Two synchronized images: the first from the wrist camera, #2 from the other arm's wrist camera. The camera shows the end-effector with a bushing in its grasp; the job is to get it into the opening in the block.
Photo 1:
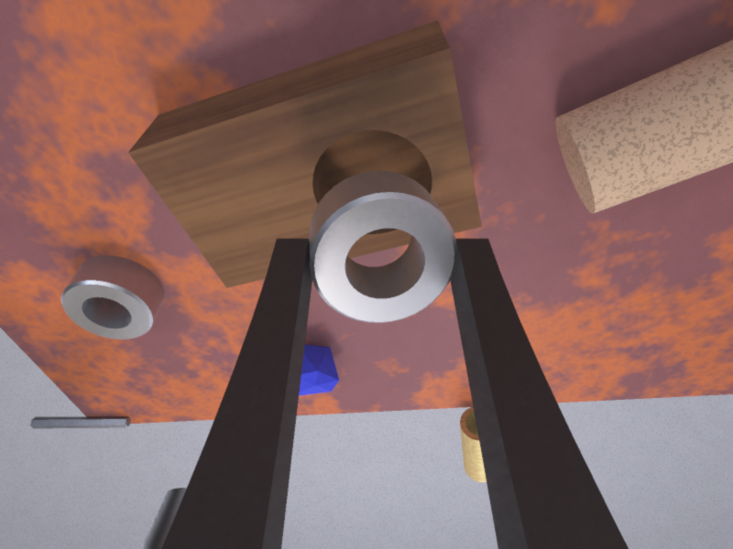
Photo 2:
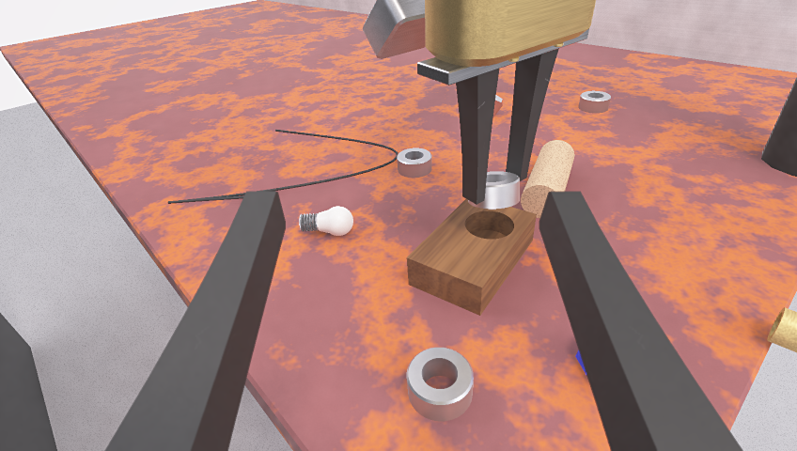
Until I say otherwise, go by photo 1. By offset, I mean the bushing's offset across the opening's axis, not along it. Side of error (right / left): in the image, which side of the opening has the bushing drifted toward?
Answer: Right
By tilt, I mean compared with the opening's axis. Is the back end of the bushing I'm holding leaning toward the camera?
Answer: Yes.
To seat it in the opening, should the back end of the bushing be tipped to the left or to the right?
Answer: left
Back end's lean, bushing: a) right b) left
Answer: a
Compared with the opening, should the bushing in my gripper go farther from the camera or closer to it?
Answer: It should go closer to the camera.
